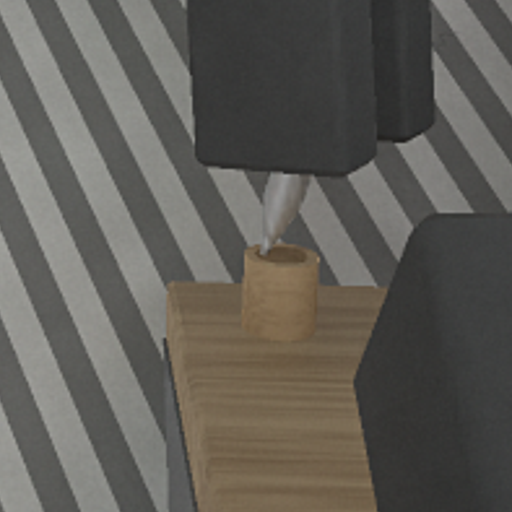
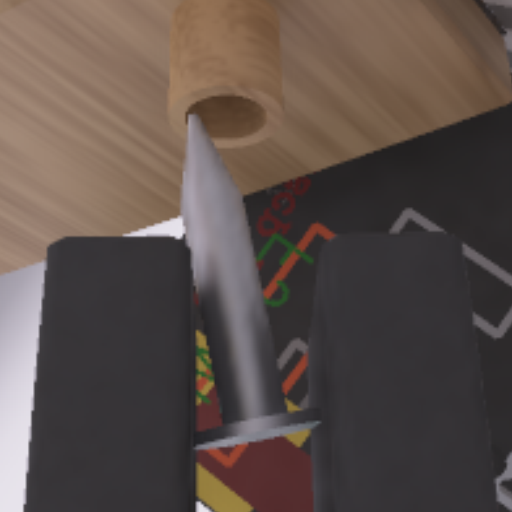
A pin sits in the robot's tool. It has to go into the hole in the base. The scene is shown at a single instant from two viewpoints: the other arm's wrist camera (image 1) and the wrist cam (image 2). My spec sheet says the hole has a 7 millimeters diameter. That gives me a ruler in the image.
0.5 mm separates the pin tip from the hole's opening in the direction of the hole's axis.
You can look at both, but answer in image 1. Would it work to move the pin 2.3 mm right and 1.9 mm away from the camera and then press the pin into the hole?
Not yet. Swing the pin's back end 16 degrees left and 5 degrees toward the camera, pivoting on its tip. Then make that move, and slide it straight in.
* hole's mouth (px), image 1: (281, 255)
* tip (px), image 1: (263, 254)
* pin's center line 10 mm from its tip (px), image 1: (288, 184)
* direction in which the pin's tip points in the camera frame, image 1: [-0.29, 0.94, 0.15]
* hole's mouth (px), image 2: (226, 118)
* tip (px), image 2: (193, 115)
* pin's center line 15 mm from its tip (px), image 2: (228, 288)
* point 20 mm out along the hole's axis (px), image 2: (228, 338)
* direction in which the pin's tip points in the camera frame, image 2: [-0.19, -0.91, 0.38]
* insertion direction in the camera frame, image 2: [0.00, -0.82, 0.58]
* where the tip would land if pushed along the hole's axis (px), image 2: (193, 110)
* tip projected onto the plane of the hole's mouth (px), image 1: (263, 258)

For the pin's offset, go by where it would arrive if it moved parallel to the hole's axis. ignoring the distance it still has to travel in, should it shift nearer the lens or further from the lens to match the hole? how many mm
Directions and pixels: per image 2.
further from the lens, 1.2 mm

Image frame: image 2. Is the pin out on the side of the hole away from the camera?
No
